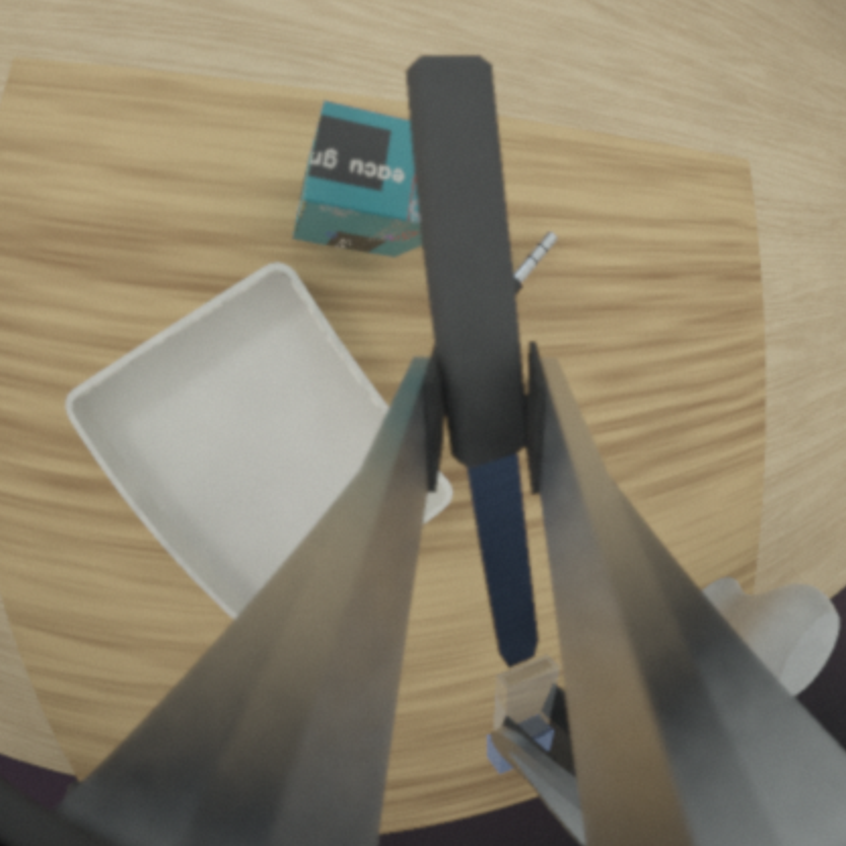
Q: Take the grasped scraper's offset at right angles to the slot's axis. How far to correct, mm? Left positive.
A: -2.1 mm

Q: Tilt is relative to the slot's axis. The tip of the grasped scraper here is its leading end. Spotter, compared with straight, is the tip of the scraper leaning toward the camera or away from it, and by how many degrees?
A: Toward the camera, 2.1°

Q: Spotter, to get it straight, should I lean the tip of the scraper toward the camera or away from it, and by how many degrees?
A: Away from the camera, 2.1°

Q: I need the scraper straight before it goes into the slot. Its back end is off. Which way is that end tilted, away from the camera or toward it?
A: Away from the camera.

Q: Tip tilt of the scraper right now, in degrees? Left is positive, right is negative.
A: -7.2°

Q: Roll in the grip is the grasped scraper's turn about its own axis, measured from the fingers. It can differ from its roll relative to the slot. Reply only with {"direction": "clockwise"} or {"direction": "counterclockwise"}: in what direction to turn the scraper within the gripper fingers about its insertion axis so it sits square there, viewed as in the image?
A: {"direction": "clockwise"}

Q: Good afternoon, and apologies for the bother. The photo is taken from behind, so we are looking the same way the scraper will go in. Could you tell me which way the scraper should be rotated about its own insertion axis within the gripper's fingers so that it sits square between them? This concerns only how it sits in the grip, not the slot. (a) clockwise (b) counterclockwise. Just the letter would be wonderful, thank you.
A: a

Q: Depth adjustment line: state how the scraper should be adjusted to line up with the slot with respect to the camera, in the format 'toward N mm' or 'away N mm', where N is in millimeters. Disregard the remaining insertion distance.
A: toward 1.1 mm

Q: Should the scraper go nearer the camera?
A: Yes

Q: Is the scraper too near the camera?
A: No
